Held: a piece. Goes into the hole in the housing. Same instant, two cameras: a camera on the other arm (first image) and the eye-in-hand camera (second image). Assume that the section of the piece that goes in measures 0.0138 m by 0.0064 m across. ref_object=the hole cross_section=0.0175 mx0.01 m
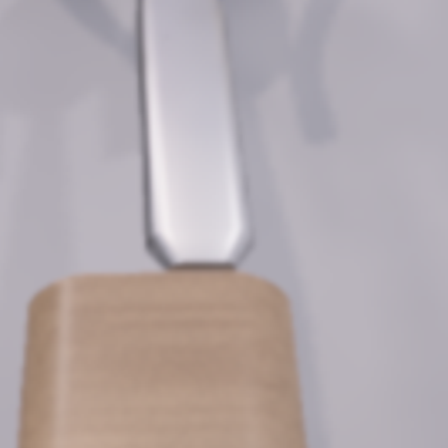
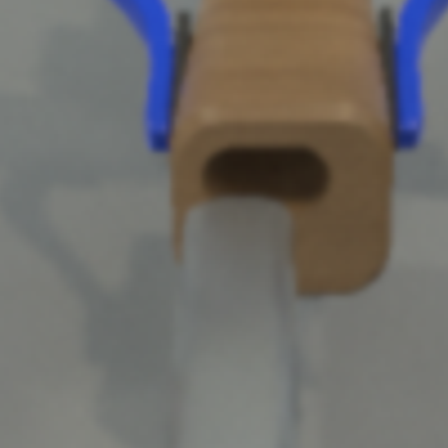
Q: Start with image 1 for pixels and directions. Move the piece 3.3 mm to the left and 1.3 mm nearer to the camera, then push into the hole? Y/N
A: Yes. It's already straight, so go ahead.
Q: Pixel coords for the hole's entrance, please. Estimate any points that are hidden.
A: (176, 314)
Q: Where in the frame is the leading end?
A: (202, 270)
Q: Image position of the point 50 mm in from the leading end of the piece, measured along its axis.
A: (180, 9)
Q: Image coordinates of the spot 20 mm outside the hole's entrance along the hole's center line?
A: (172, 186)
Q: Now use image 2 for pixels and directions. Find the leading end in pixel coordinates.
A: (238, 210)
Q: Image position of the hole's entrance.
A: (265, 179)
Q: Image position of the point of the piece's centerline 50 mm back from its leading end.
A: (232, 428)
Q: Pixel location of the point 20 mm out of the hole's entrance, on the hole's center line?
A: (262, 247)
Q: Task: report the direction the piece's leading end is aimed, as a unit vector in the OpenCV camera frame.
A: [0.05, -0.50, 0.87]
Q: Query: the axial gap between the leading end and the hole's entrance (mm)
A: 7.3 mm
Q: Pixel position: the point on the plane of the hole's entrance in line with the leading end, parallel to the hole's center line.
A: (241, 187)
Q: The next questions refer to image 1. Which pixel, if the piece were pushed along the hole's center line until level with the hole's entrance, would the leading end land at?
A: (204, 319)
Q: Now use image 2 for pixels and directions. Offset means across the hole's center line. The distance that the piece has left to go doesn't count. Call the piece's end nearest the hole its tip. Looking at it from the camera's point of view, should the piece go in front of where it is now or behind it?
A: front
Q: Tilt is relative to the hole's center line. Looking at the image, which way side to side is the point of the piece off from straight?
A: Left
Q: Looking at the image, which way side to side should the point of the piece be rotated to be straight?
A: Right
